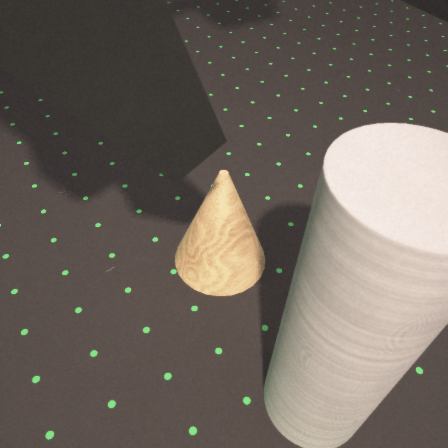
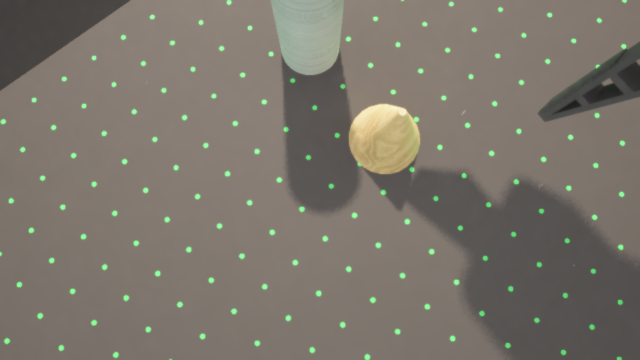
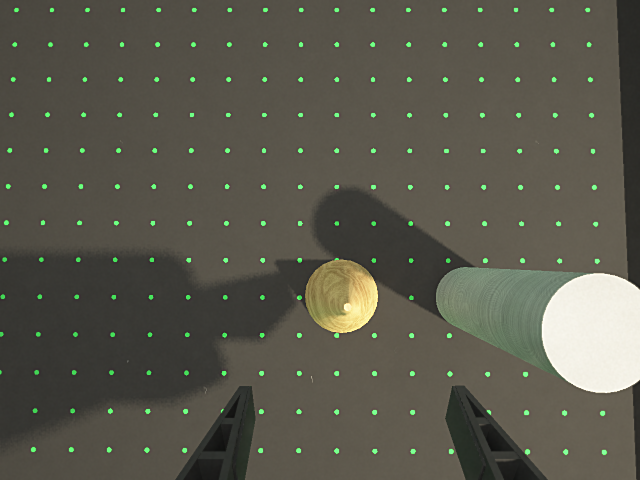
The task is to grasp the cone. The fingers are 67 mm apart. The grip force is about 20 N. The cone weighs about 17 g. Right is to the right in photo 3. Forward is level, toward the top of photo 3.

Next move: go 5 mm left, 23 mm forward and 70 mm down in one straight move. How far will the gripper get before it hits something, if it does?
All the way
